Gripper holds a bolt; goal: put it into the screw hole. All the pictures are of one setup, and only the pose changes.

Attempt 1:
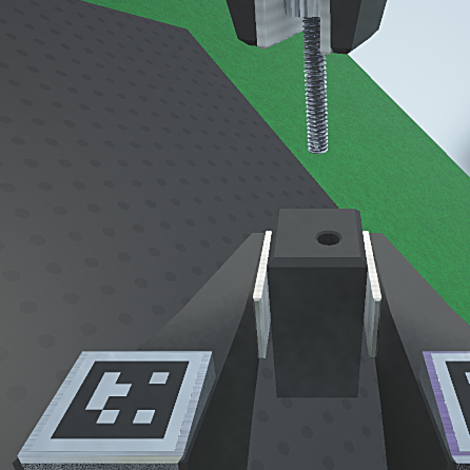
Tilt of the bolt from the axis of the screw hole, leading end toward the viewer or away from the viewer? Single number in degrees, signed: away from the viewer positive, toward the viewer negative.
-1
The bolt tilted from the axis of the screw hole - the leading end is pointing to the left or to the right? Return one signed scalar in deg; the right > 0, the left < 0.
2
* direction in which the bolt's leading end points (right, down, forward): [0.03, 0.82, 0.57]

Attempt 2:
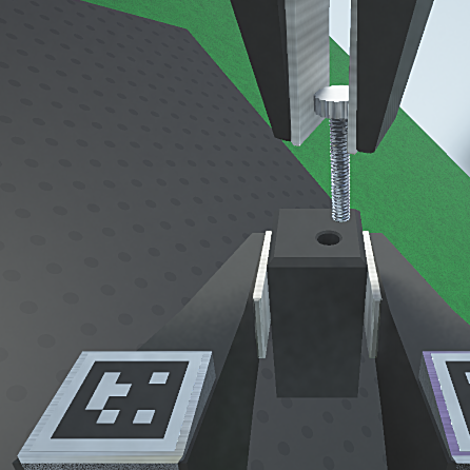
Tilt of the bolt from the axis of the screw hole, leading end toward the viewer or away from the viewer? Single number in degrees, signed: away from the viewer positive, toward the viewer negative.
0
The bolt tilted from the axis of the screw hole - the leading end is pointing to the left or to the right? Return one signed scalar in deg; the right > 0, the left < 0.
3
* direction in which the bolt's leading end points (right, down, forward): [0.04, 0.80, 0.59]

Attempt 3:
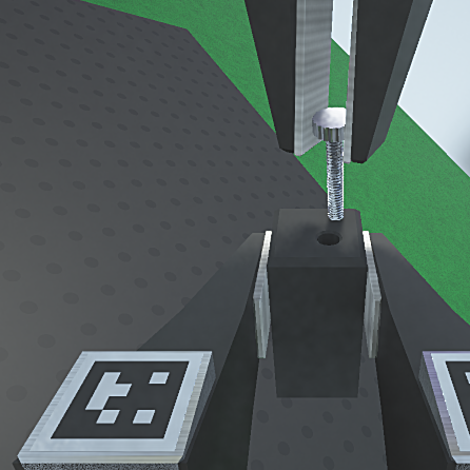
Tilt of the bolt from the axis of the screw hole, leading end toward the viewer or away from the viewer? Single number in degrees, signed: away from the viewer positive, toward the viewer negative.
8
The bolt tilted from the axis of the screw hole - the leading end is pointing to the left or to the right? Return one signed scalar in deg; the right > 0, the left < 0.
2
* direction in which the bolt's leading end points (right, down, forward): [0.05, 0.72, 0.69]

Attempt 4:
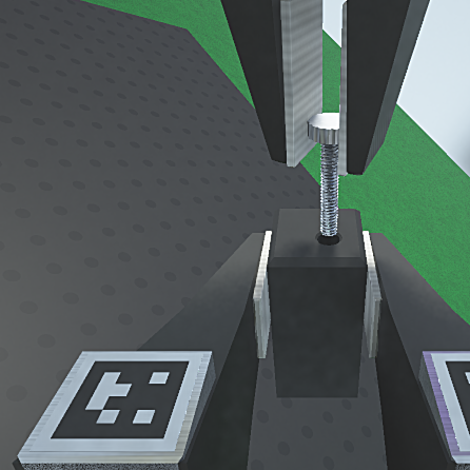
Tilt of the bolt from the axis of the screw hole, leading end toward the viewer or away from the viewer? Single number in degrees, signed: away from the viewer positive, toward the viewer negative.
0
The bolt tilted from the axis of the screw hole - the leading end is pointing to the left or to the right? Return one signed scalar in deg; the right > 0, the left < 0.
0
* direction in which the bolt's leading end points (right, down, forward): [0.00, 0.81, 0.59]

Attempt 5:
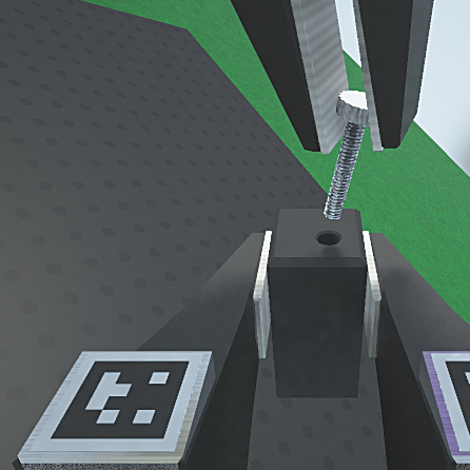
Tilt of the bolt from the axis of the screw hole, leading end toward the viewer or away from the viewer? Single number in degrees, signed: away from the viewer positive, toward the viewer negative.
2
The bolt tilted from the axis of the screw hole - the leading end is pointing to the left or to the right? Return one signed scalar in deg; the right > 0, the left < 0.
-12
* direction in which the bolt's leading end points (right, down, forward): [-0.20, 0.77, 0.61]

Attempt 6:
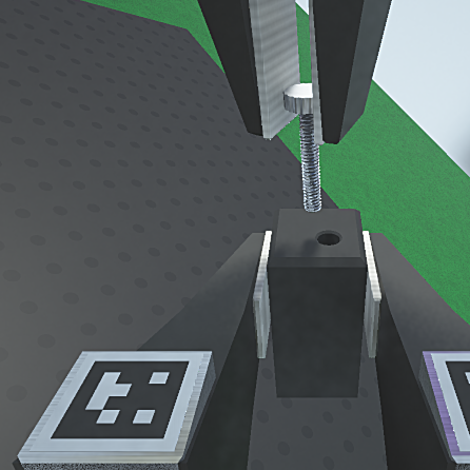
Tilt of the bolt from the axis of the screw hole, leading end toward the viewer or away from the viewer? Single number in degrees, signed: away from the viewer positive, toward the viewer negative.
0
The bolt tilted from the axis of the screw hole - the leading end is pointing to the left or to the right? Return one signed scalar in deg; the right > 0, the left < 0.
2
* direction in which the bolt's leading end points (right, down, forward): [0.04, 0.81, 0.59]

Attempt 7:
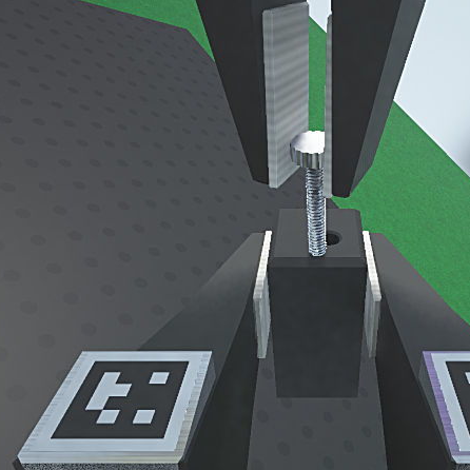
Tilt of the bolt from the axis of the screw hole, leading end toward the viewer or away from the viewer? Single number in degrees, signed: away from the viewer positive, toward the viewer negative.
4
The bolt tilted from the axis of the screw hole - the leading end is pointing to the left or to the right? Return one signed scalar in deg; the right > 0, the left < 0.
1
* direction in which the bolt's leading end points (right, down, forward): [0.02, 0.77, 0.64]

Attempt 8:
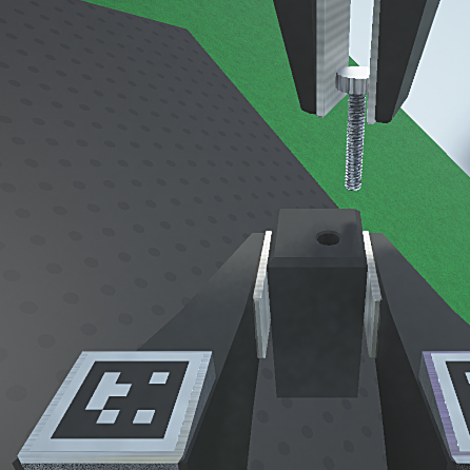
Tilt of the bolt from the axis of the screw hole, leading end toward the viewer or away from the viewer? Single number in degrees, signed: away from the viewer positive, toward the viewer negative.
0
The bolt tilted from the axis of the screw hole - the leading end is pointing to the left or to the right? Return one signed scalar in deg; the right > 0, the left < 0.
0
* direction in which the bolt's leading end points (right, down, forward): [0.00, 0.81, 0.59]
